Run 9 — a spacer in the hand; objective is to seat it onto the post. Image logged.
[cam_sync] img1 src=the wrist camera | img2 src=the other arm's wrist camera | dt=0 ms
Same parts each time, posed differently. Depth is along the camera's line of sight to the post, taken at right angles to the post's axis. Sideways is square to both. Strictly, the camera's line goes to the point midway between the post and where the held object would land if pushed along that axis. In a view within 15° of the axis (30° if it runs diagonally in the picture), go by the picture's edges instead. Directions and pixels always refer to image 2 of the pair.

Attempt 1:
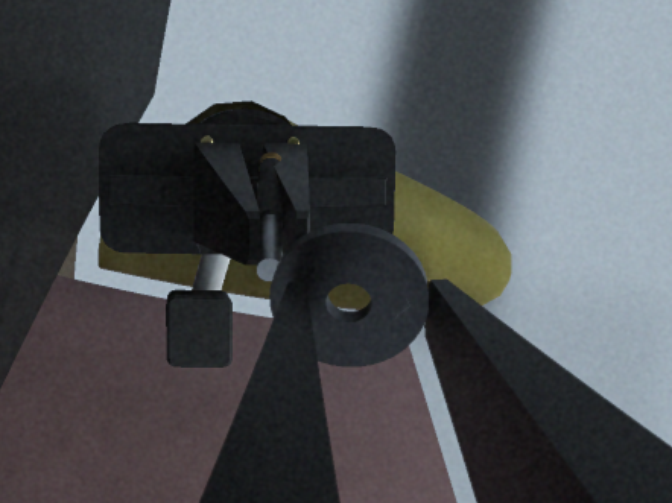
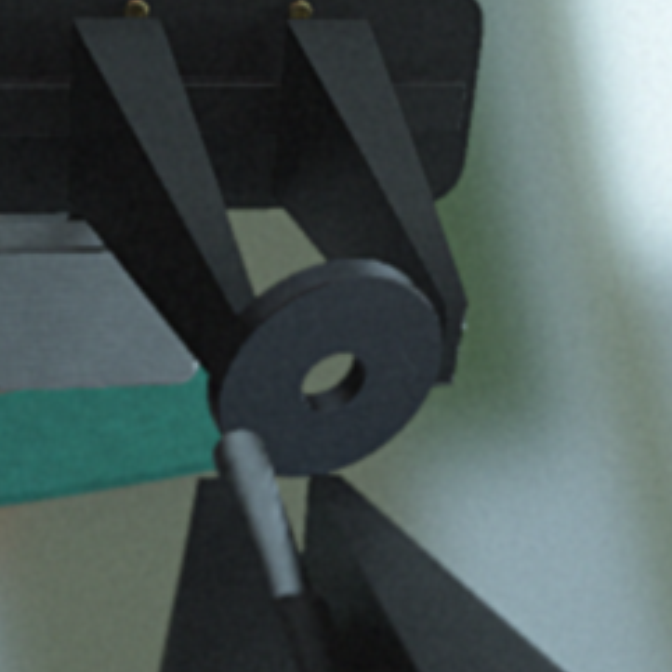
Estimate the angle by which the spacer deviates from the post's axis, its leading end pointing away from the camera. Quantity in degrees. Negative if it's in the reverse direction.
3
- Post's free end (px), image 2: [237, 451]

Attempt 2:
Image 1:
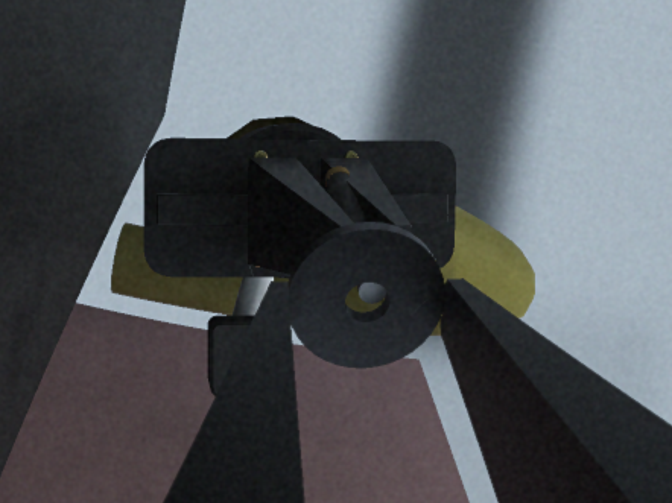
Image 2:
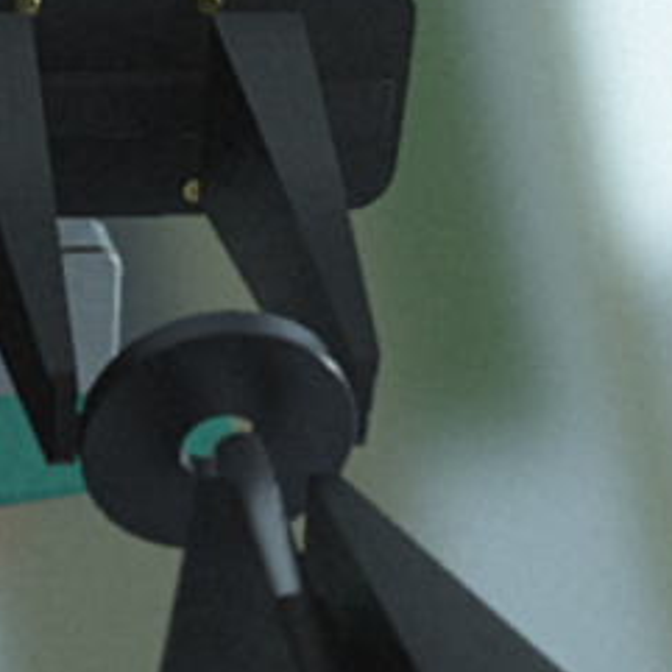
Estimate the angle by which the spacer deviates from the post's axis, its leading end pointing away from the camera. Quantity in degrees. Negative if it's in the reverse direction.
-1
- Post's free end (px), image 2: [237, 451]

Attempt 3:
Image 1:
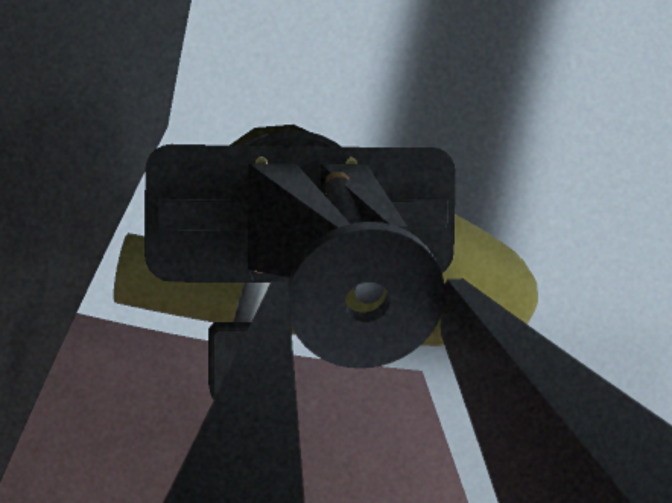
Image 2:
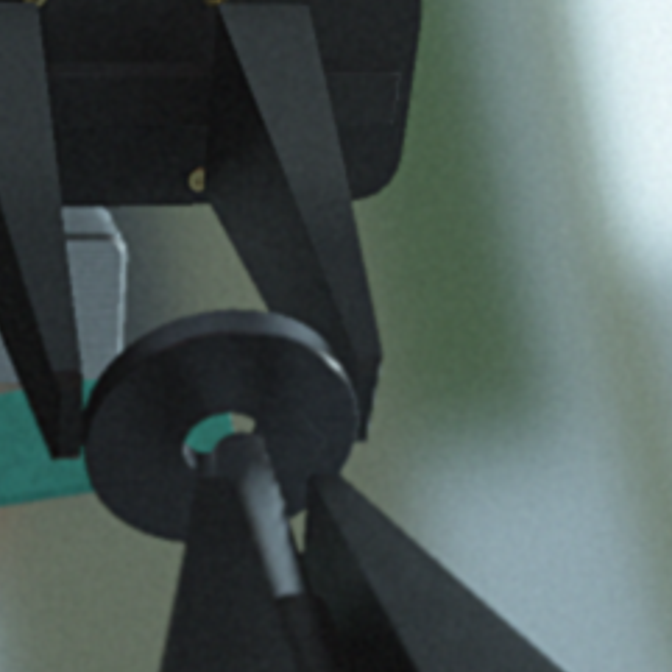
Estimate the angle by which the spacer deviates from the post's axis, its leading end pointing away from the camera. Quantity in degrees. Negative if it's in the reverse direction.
0
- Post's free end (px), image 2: [237, 451]

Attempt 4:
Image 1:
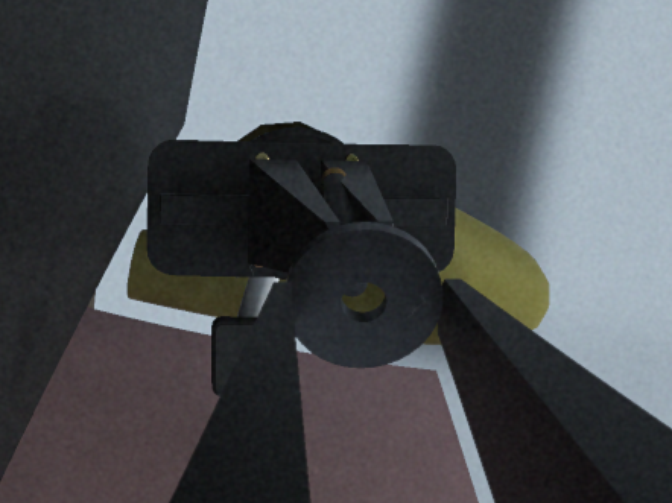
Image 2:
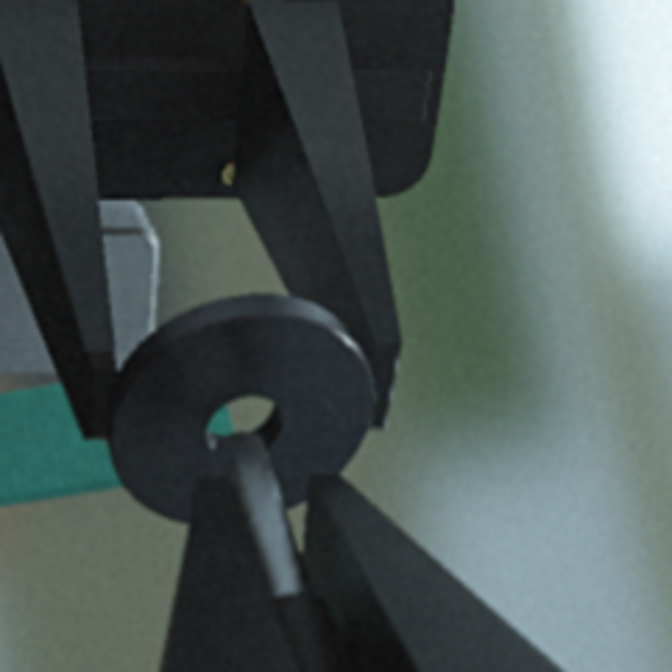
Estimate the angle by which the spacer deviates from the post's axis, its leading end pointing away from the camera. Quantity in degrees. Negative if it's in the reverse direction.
1
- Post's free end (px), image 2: [237, 451]

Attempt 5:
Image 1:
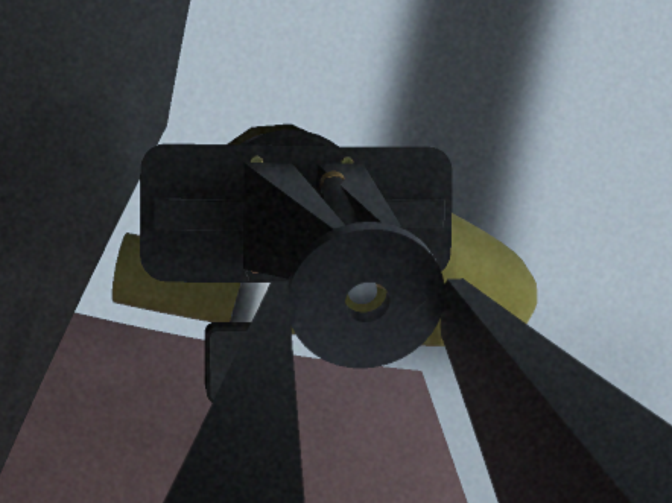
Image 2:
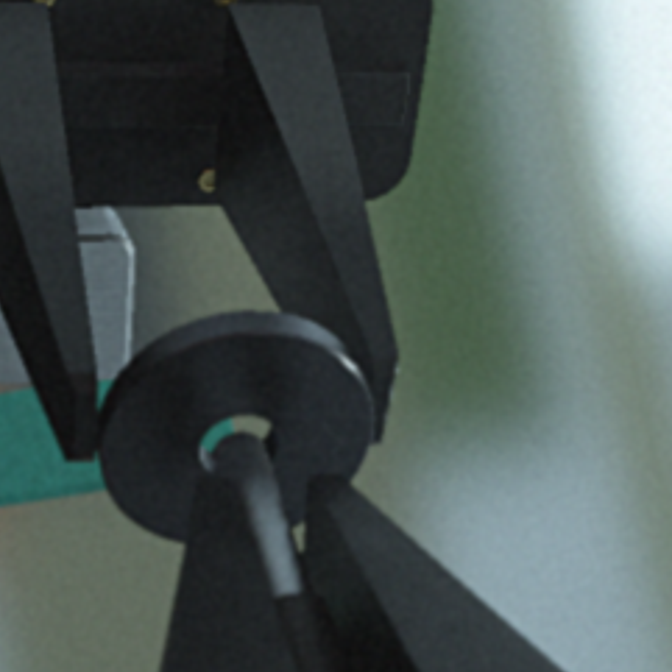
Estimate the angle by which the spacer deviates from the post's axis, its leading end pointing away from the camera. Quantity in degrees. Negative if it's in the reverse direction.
0
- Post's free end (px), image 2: [237, 451]

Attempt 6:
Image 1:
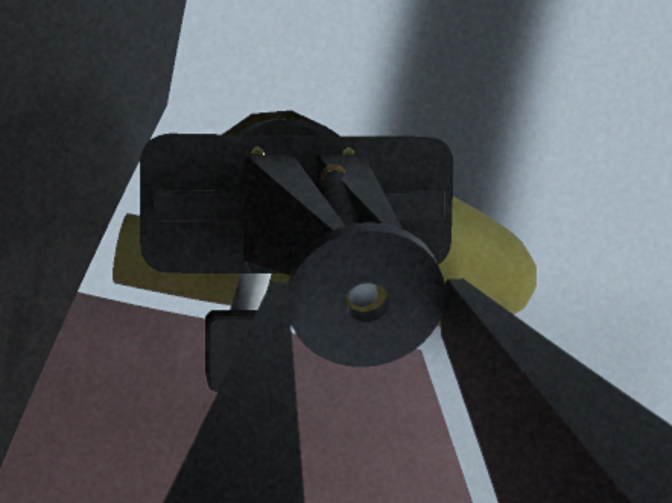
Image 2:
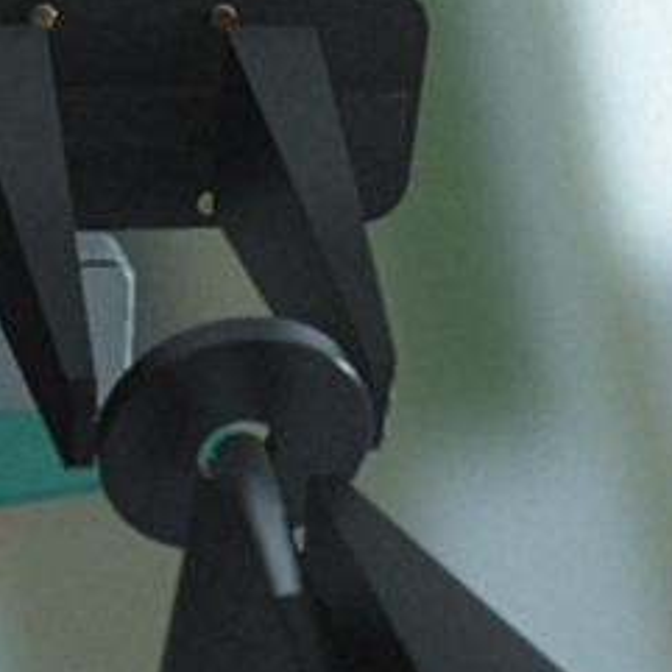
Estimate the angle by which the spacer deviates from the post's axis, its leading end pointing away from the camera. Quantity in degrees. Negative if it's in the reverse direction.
0
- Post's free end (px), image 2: [237, 451]
